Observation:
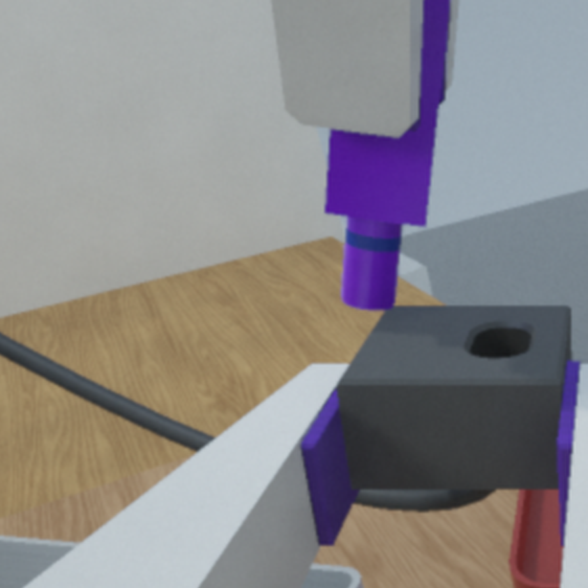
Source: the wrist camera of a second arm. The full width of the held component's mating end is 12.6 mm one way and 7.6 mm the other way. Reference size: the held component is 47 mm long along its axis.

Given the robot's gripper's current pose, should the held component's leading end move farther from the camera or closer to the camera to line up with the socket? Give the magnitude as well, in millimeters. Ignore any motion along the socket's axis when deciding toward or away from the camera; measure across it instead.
Closer, 13.3 mm

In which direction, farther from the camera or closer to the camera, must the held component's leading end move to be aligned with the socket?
Closer
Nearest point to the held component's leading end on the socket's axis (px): [499, 319]
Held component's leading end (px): [368, 297]
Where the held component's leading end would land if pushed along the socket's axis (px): [370, 315]
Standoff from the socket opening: 2.9 mm

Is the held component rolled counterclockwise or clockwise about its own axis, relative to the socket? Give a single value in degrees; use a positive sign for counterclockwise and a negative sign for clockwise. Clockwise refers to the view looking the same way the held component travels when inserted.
13
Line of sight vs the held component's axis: 72°
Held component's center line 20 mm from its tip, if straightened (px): [350, 157]

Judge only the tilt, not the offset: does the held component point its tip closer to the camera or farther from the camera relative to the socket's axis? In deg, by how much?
Closer, 1°
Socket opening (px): [500, 338]

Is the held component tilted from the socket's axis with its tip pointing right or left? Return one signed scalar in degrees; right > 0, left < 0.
-11

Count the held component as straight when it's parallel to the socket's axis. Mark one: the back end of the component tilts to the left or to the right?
right

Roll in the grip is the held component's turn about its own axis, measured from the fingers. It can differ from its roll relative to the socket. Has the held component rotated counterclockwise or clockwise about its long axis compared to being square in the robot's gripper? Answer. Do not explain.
Counterclockwise
